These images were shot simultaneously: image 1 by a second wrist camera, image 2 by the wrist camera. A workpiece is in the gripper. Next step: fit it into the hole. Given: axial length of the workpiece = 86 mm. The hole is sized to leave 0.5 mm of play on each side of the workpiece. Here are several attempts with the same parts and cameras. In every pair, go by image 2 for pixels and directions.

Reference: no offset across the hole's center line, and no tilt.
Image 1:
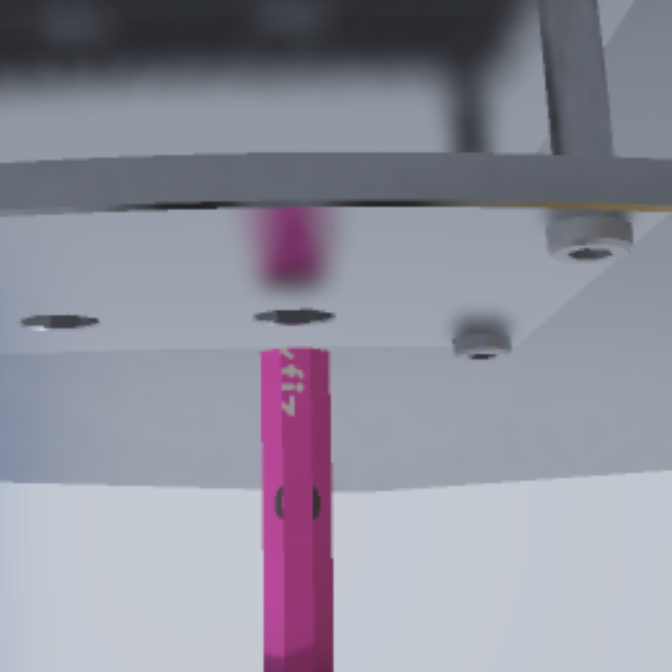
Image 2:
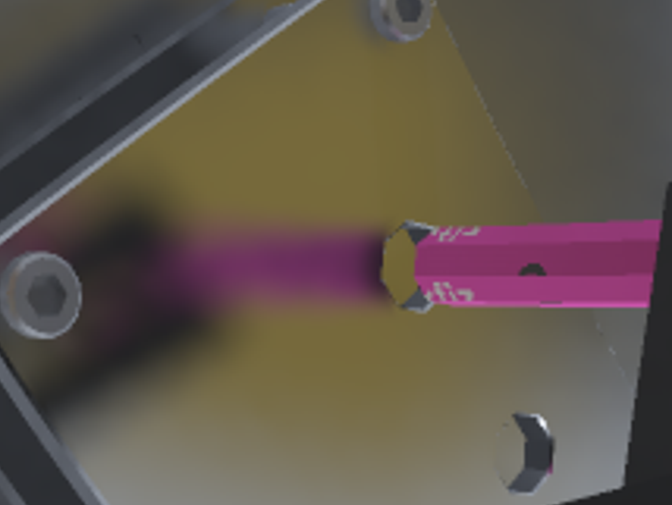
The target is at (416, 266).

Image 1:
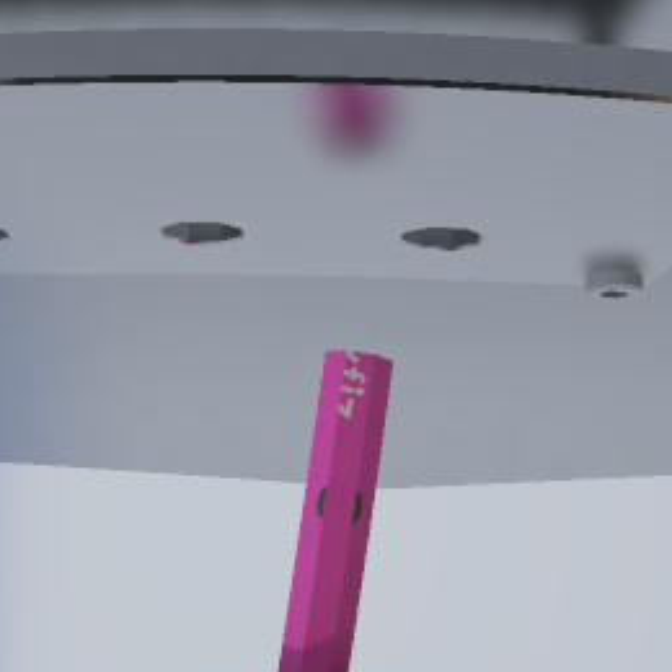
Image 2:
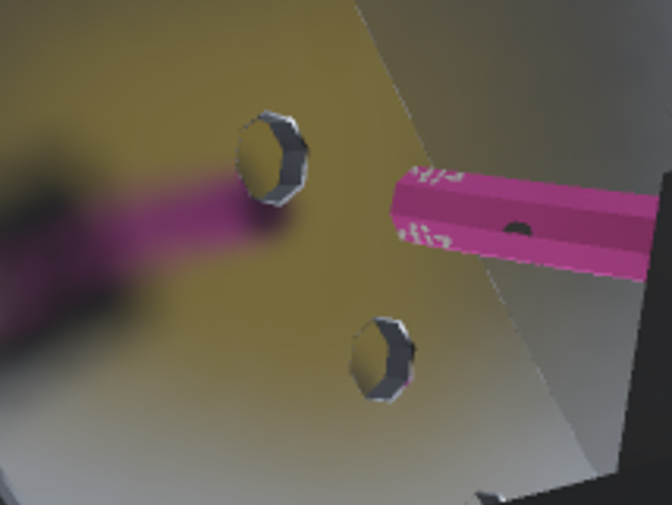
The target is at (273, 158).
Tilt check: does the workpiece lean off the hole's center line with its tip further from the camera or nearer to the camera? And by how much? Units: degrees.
Nearer, 3°
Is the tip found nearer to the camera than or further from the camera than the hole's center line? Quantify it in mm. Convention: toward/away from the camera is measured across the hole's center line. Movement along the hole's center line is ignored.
Further, 8.2 mm
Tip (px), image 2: (418, 205)

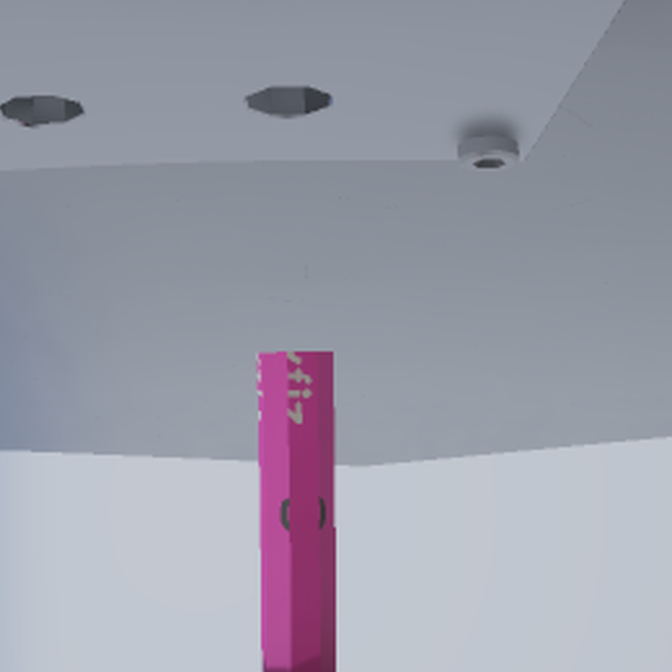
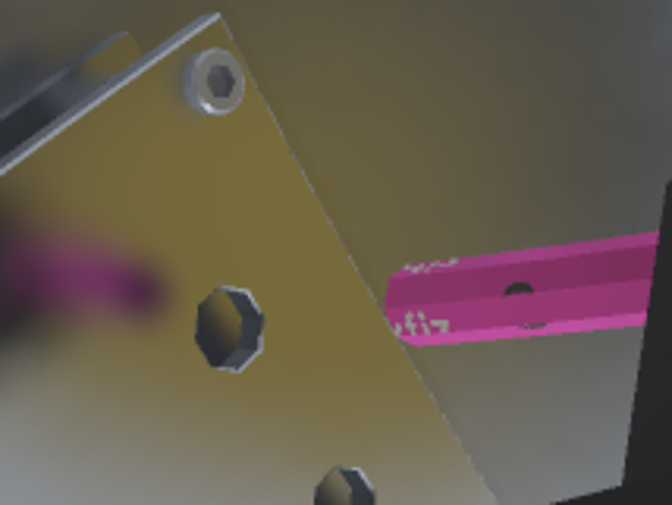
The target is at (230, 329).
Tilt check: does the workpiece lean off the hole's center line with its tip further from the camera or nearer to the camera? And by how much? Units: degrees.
Nearer, 7°
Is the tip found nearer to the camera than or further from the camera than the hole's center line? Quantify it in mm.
Further, 3.9 mm
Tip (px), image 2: (411, 305)

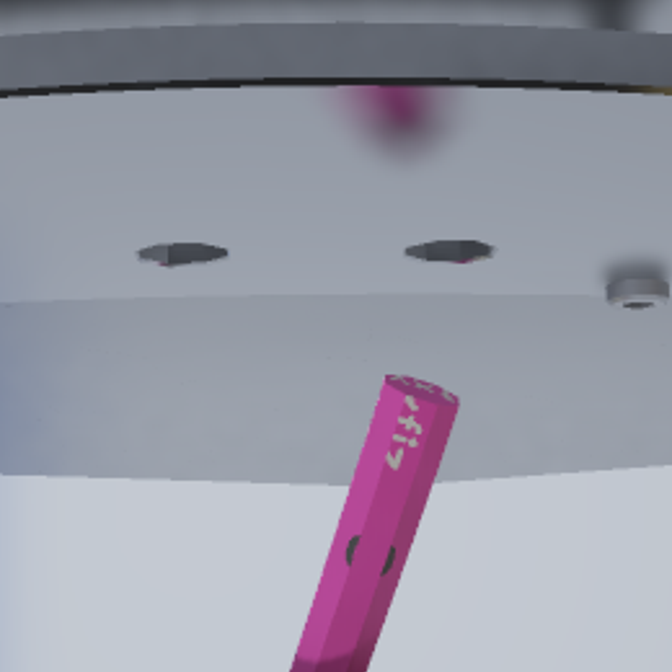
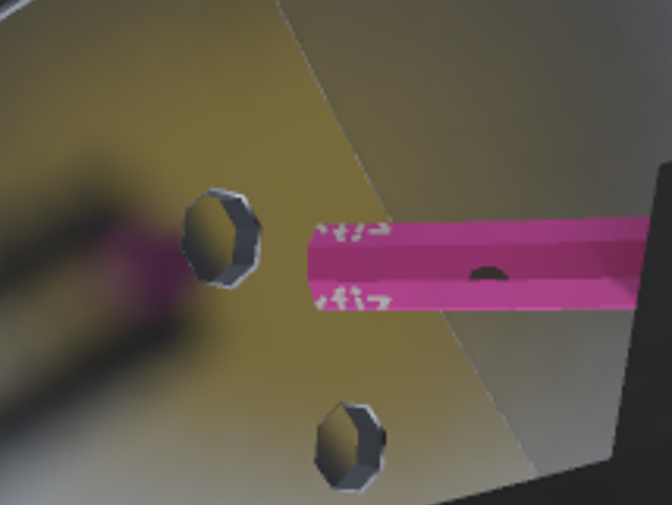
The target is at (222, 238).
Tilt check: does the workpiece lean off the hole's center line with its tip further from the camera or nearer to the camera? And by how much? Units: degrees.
Nearer, 29°
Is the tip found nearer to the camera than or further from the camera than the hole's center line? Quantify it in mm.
Further, 1.8 mm
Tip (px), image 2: (324, 267)

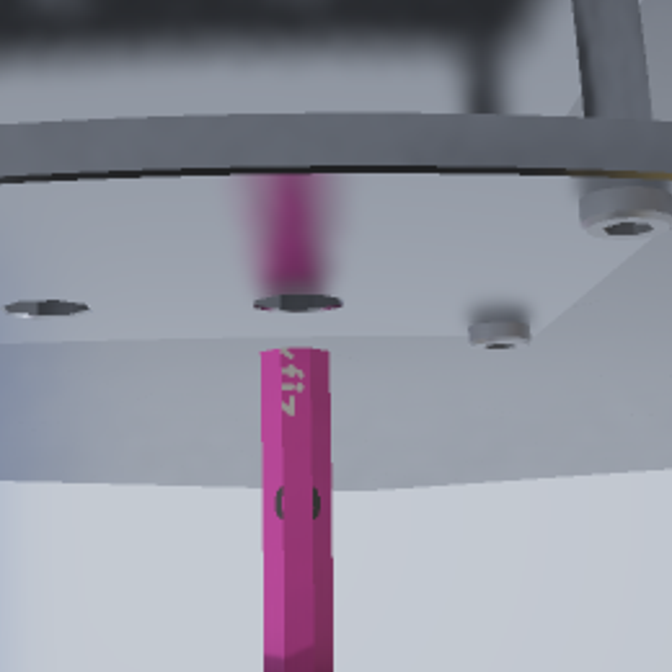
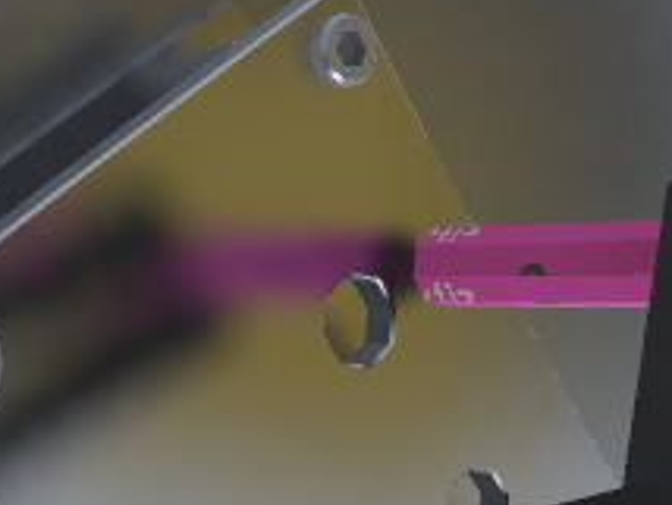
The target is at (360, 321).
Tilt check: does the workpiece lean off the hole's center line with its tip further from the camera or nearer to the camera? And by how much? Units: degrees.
0°
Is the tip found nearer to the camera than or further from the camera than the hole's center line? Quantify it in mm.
Further, 7.5 mm
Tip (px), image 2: (441, 266)
